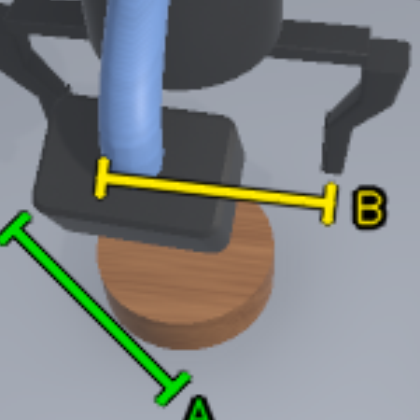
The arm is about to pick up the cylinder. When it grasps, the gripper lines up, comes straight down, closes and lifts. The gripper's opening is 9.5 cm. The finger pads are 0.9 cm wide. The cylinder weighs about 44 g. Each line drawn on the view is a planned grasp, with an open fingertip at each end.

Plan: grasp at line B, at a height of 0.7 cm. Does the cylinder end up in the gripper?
No.
